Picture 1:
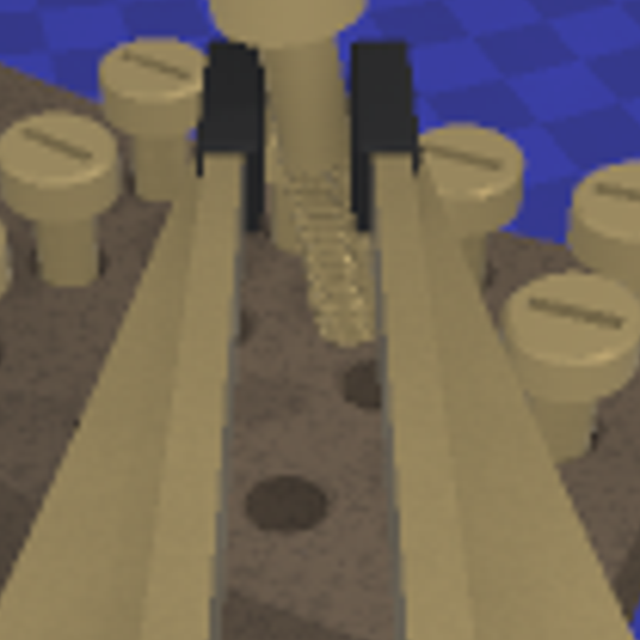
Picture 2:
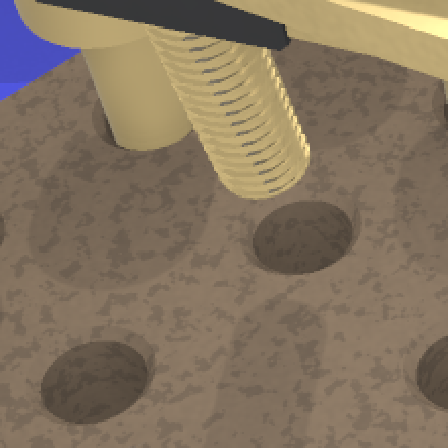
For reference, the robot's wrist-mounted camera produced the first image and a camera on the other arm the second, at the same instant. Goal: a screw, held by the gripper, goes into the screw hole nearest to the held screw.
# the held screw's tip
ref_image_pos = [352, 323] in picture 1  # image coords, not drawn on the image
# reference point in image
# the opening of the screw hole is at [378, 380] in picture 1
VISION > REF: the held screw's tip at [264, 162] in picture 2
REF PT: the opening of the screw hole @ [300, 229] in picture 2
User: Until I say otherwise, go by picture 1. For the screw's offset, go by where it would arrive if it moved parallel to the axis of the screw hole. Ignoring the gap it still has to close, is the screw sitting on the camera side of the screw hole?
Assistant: Yes
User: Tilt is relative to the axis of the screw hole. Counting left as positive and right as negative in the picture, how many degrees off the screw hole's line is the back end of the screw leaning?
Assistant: 8°
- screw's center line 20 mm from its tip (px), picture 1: [327, 205]
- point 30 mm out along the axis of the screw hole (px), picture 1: [385, 210]
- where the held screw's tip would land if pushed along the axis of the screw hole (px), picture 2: [293, 257]
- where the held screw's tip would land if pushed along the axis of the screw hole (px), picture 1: [350, 384]
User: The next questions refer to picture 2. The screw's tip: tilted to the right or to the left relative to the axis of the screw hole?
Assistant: right
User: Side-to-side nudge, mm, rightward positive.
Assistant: 1.3 mm
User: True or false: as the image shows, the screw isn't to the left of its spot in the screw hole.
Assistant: False
